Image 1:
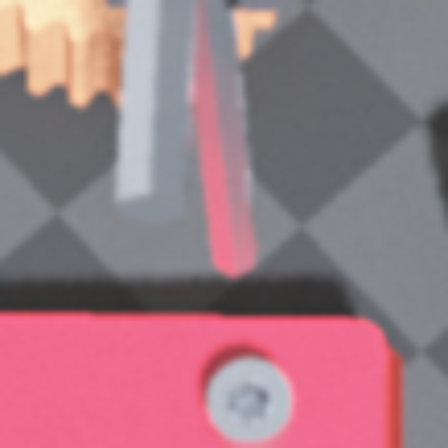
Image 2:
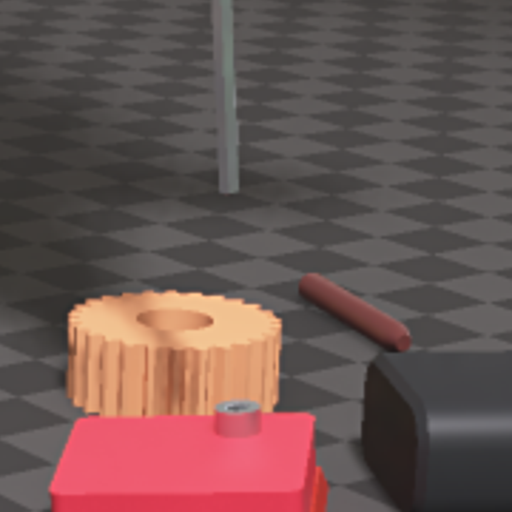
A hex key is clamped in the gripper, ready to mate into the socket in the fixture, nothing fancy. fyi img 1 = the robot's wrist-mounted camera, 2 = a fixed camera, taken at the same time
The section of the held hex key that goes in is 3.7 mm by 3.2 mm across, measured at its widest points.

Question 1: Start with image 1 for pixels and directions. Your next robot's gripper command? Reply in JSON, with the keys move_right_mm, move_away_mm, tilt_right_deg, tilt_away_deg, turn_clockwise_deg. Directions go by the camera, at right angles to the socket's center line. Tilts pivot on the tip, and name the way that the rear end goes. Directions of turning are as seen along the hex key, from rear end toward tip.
{"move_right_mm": -0.1, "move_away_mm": 0.1, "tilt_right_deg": 0, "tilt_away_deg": 0, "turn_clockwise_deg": 0}
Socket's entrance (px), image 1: (249, 400)
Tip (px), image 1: (235, 255)
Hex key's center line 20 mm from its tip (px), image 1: (224, 155)
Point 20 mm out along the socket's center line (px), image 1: (242, 327)
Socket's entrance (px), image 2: (237, 406)
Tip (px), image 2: (229, 192)
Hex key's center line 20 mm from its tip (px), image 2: (224, 73)
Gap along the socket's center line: 37 mm
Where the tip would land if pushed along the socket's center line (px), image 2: (237, 406)
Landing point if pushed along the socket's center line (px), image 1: (250, 401)
